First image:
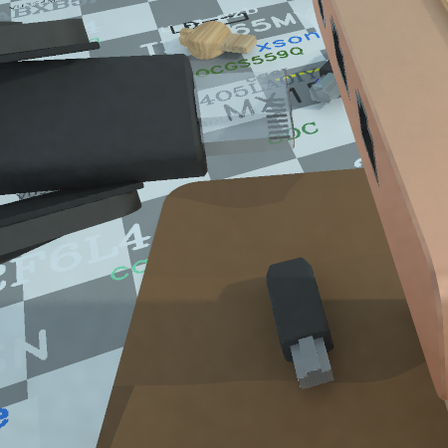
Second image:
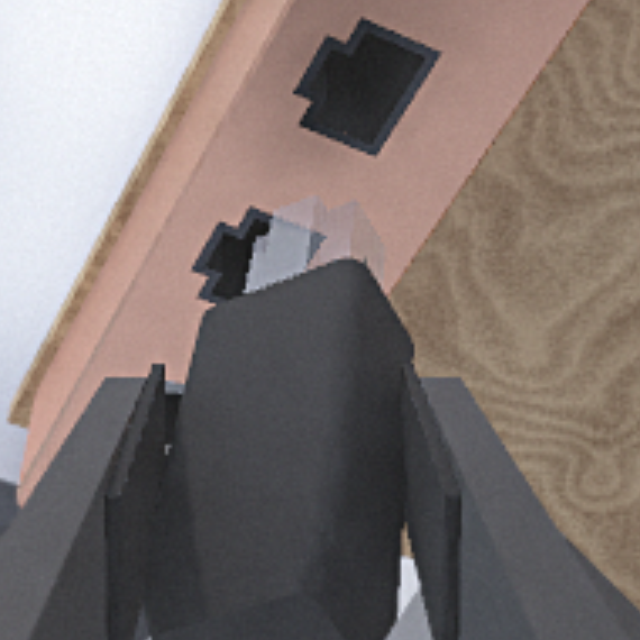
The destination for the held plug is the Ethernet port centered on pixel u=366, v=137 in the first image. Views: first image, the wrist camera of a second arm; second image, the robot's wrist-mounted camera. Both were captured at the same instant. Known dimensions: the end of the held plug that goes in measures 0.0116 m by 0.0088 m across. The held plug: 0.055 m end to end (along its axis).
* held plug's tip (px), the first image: [290, 110]
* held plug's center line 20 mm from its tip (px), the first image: [166, 118]
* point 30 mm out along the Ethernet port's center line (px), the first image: [175, 172]
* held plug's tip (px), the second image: [321, 242]
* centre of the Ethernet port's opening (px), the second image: [368, 89]
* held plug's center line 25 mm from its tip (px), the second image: [297, 399]
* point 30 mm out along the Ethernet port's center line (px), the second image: [383, 268]
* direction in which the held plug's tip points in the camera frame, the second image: [0.11, -0.56, 0.82]
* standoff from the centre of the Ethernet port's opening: 11 mm
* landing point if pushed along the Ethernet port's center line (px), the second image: [319, 180]
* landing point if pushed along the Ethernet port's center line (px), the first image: [353, 99]
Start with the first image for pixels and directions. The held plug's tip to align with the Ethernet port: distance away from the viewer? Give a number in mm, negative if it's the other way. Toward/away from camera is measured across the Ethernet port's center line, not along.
-11
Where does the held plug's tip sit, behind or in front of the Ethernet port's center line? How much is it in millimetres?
11 mm behind
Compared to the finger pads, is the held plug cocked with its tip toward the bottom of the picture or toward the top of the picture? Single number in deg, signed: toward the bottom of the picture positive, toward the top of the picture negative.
6
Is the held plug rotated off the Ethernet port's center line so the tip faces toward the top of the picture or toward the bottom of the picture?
down
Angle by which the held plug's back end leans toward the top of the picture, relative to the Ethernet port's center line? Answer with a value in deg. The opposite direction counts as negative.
6
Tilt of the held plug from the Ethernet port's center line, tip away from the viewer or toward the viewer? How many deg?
4° away
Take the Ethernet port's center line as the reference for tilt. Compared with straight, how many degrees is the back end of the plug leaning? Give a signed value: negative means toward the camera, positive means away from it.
-4°
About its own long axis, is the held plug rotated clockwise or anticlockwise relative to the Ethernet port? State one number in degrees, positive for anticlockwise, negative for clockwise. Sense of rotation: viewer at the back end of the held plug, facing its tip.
-35
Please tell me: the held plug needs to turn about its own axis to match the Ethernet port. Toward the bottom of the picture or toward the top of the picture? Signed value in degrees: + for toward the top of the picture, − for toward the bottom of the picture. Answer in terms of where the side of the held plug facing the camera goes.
35
